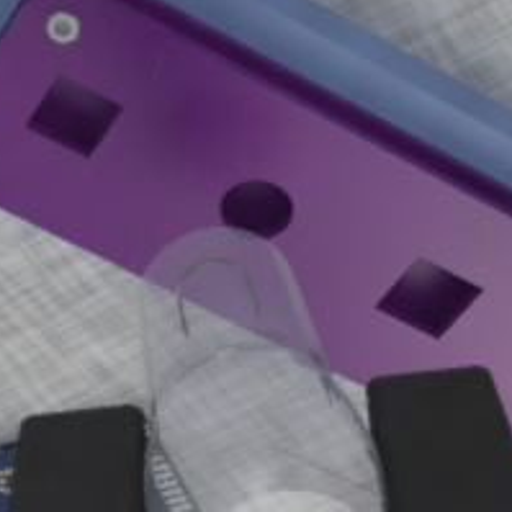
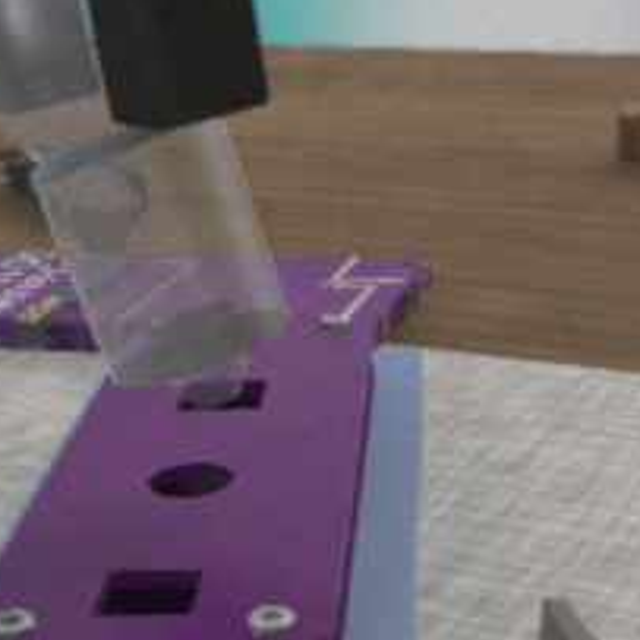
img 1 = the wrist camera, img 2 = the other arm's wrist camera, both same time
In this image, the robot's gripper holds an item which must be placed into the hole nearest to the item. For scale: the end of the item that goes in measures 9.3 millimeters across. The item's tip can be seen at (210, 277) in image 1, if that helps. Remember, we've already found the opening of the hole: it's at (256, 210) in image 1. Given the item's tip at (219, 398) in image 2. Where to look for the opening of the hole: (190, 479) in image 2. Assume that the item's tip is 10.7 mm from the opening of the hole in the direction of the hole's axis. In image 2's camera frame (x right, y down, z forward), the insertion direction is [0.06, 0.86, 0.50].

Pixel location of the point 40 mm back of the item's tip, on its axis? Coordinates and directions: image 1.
(267, 501)

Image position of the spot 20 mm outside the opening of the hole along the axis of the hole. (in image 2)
(172, 301)

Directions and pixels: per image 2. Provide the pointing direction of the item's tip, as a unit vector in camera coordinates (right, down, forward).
[0.32, 0.84, 0.44]

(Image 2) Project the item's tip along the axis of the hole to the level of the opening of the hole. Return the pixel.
(228, 493)

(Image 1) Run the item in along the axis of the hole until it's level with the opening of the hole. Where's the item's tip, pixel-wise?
(212, 221)

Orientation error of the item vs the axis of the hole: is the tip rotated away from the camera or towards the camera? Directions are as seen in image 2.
towards

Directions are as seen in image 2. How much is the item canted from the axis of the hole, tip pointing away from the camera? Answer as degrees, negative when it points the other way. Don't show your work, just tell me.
-4

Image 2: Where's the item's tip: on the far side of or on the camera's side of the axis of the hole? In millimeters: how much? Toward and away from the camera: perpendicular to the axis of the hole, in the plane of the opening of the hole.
camera's side, 5 mm

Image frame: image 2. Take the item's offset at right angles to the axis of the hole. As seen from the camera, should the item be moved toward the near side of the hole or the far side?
far

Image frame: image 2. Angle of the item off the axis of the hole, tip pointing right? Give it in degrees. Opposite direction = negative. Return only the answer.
15

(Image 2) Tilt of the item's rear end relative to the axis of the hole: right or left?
left

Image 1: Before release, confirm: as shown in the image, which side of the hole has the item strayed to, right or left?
Left

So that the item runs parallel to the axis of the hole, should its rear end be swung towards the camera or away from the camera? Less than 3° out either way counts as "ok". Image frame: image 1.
away

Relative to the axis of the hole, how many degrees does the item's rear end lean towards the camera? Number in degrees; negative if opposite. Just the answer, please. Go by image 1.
13

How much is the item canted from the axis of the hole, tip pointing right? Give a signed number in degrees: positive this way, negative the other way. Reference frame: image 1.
-9

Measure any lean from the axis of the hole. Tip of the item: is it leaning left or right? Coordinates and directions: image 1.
Left.
